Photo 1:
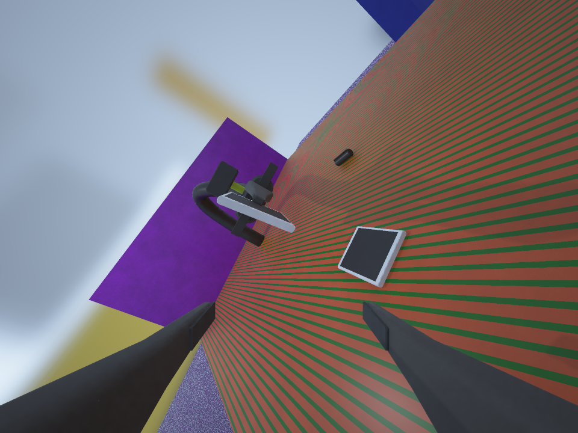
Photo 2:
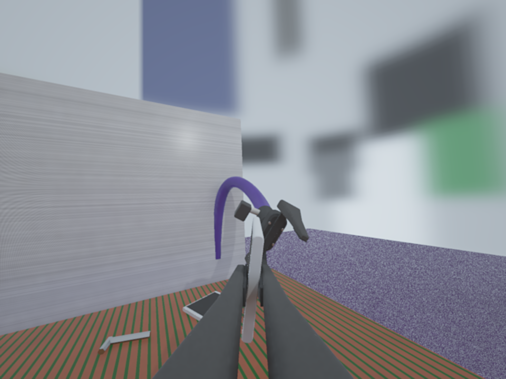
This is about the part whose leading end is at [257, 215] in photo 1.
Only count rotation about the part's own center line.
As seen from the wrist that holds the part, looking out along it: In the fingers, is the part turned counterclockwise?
no
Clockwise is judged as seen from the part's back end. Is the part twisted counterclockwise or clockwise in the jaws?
clockwise
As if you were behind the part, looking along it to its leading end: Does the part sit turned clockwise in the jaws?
yes
